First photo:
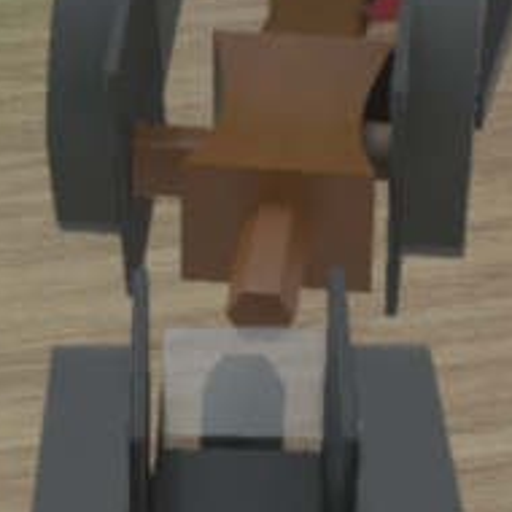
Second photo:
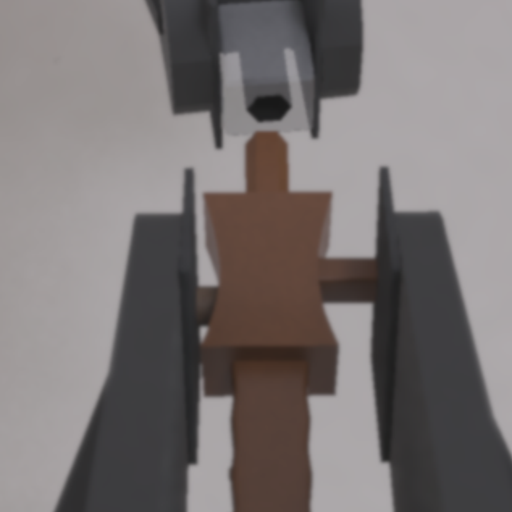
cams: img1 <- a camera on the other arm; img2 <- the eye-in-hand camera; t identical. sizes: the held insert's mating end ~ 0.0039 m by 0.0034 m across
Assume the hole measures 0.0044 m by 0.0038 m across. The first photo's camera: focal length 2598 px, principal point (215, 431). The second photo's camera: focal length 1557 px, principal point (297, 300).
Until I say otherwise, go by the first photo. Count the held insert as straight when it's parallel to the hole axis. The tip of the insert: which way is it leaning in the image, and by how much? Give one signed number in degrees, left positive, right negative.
5°
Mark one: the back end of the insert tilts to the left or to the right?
right
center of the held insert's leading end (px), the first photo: (259, 316)
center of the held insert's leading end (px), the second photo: (266, 142)
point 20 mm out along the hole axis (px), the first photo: (251, 186)
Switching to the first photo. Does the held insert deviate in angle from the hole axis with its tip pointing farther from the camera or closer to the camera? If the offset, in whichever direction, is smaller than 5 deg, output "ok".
ok
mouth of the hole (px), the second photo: (269, 108)
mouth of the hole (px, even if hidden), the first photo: (244, 383)
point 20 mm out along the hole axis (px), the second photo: (293, 286)
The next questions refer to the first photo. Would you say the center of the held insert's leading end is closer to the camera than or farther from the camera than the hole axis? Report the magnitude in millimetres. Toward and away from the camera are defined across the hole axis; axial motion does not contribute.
closer, 1.1 mm
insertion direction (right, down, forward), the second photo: [-0.11, -0.83, 0.54]
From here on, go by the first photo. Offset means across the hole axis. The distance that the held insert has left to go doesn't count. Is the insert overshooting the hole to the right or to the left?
right
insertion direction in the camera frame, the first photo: [-0.03, 0.60, -0.80]
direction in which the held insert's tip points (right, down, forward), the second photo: [-0.02, -0.83, 0.56]
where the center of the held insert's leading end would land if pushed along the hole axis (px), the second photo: (261, 102)
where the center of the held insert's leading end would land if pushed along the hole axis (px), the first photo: (258, 368)
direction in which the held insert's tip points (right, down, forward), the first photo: [-0.12, 0.60, -0.79]
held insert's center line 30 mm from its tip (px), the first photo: (311, 47)
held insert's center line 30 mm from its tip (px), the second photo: (270, 432)
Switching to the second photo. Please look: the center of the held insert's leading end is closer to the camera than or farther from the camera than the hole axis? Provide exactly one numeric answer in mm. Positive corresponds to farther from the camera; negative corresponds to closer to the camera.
-1.1
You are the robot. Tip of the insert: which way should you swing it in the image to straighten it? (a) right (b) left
b
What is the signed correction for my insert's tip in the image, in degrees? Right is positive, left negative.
-5°
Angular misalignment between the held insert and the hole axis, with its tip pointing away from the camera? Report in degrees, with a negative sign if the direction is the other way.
1
